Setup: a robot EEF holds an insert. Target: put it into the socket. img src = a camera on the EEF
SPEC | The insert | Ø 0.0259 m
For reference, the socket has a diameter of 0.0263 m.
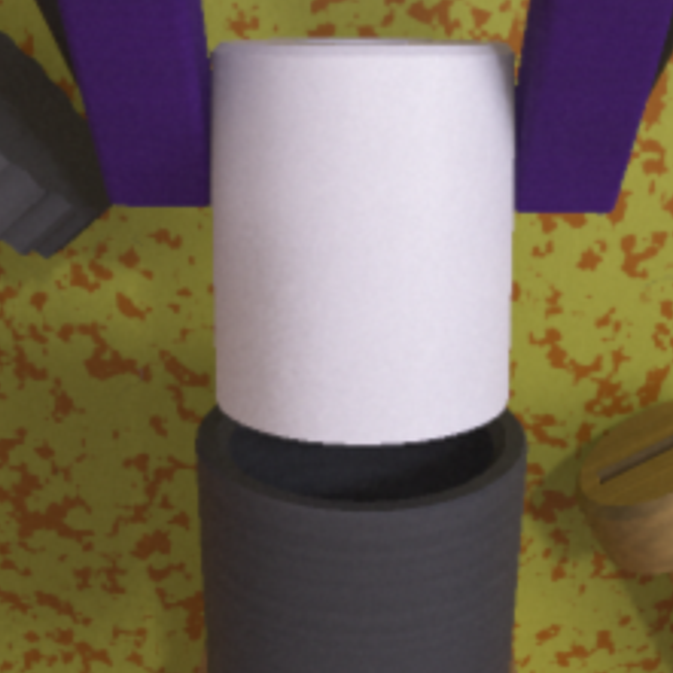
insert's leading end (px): [362, 393]
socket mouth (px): [361, 431]
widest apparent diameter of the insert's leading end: 290 px
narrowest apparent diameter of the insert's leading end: 90 px
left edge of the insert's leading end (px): [218, 392]
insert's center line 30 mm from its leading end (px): [363, 55]
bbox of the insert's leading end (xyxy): [217, 353, 507, 443]
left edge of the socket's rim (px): [230, 428]
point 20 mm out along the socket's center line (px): [364, 239]
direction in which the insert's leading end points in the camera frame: [-0.01, 0.99, 0.13]
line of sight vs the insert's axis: 72°
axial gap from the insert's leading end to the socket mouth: 8.5 mm
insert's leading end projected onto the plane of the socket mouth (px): [361, 477]

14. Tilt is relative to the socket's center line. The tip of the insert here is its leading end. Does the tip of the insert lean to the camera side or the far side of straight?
It leans to the camera side, by 6°.

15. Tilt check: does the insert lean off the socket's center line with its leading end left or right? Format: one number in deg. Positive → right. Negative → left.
1

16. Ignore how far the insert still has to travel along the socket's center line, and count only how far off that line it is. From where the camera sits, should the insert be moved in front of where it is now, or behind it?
behind
